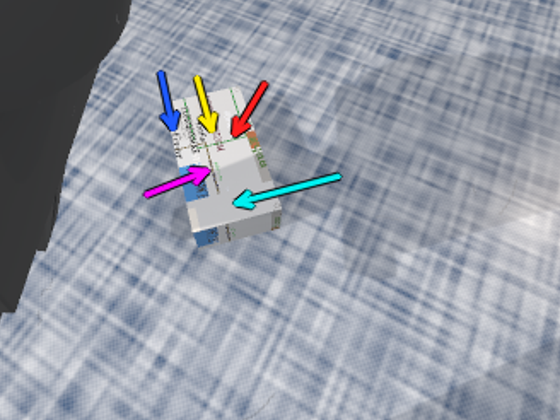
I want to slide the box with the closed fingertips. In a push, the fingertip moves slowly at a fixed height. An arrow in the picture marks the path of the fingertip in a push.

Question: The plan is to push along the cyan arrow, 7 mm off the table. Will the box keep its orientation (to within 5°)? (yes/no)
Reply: no
